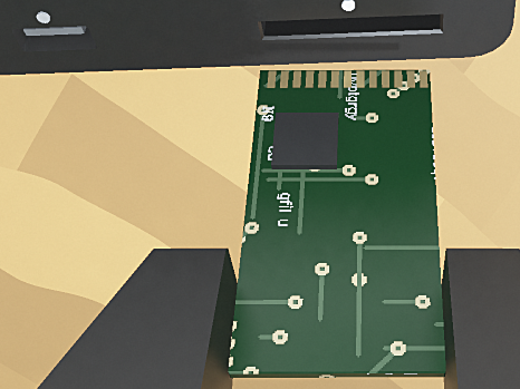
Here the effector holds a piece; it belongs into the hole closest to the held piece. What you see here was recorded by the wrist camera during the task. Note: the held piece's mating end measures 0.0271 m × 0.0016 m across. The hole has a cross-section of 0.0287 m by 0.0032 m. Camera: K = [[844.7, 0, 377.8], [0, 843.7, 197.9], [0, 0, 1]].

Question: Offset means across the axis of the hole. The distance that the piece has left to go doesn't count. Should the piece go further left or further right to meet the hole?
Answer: right
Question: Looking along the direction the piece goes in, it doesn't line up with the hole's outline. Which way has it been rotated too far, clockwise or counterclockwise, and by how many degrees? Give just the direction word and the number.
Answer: clockwise 3
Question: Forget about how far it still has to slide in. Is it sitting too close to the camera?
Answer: No
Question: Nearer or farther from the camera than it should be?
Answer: farther
